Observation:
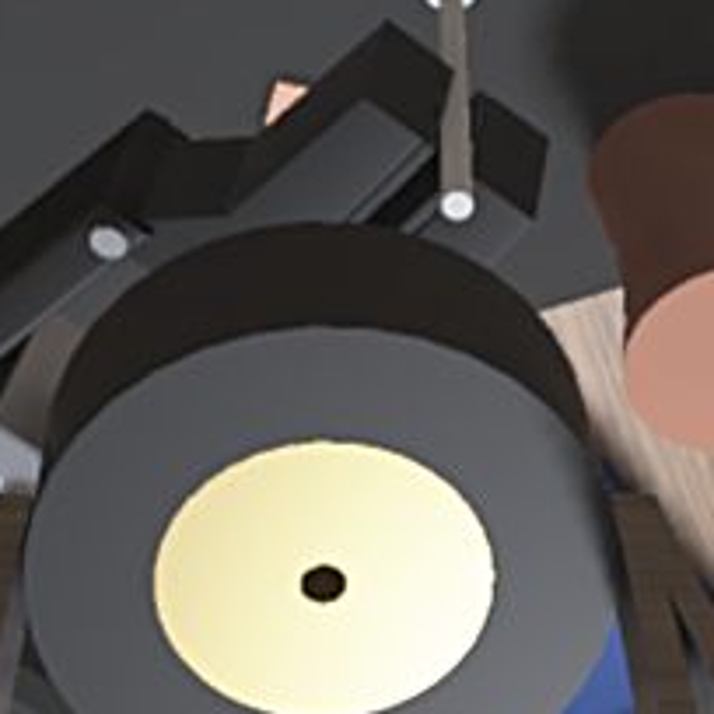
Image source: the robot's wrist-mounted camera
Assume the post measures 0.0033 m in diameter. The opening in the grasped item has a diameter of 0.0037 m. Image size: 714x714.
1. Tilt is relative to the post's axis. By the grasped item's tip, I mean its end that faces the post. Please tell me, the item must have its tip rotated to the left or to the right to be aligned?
To the right.
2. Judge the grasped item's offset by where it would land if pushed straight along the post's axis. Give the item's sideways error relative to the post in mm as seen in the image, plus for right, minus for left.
-13 mm
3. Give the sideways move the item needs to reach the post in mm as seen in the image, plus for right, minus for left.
+13 mm
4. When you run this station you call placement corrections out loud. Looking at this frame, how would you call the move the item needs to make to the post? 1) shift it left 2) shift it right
2
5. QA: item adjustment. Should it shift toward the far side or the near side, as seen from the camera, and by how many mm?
Far side, 8 mm
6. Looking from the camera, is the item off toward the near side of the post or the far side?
Near side
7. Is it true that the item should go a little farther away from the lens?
Yes
